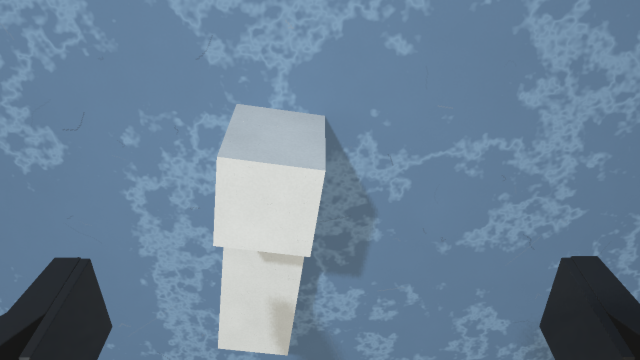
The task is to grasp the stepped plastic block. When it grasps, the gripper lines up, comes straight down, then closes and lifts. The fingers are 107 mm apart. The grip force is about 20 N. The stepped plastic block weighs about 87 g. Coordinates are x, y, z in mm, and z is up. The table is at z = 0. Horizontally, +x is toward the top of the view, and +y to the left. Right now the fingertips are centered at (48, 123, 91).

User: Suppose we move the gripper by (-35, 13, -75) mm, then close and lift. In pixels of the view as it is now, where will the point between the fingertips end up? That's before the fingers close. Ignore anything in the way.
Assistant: (293, 223)

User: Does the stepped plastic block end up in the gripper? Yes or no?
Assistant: Yes

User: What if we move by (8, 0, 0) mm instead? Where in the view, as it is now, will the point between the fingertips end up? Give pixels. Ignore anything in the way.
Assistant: (325, 267)

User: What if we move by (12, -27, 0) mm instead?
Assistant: (442, 255)

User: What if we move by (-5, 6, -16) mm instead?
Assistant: (303, 262)

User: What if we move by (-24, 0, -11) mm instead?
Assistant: (324, 327)

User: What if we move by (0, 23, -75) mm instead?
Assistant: (263, 145)

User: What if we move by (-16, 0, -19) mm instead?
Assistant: (324, 286)

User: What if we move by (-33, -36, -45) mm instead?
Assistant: (427, 268)
